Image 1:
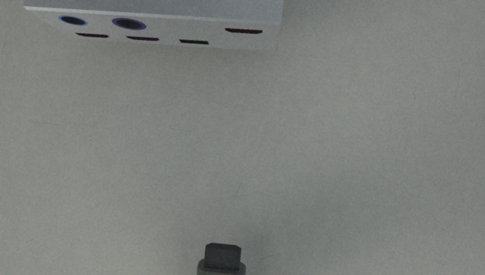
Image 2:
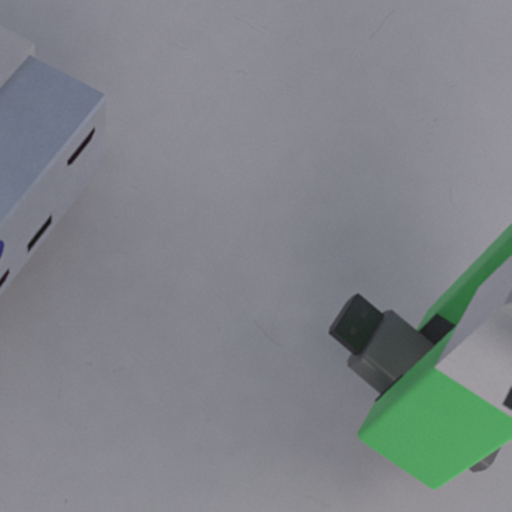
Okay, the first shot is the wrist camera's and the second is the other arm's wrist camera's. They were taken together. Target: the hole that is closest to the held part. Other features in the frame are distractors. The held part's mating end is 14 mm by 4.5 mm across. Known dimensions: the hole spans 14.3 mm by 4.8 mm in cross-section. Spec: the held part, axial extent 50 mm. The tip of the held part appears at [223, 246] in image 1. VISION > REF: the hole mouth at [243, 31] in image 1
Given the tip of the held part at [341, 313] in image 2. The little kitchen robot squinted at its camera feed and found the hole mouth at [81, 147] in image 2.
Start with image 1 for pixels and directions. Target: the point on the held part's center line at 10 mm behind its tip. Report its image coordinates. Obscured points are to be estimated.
[221, 268]
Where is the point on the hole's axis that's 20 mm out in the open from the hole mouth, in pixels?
[239, 82]
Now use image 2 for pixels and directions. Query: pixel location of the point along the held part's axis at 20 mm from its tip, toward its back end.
[401, 364]
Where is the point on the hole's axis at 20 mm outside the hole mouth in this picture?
[139, 180]
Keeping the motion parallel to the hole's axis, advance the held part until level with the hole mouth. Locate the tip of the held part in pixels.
[78, 166]
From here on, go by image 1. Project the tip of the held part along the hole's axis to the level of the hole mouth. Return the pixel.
[240, 37]
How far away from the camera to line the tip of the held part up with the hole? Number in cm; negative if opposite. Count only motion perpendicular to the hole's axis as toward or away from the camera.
-0.80
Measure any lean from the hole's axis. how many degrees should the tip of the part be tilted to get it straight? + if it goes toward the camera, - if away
-21°
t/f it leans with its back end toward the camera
false
